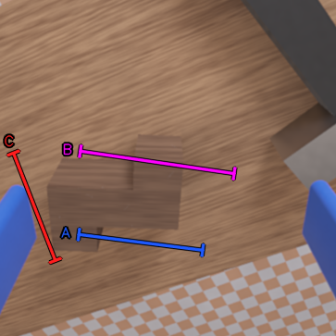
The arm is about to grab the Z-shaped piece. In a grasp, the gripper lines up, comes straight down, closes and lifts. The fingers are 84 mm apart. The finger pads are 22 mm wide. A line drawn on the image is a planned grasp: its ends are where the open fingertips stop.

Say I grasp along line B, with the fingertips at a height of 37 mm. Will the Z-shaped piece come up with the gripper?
No.
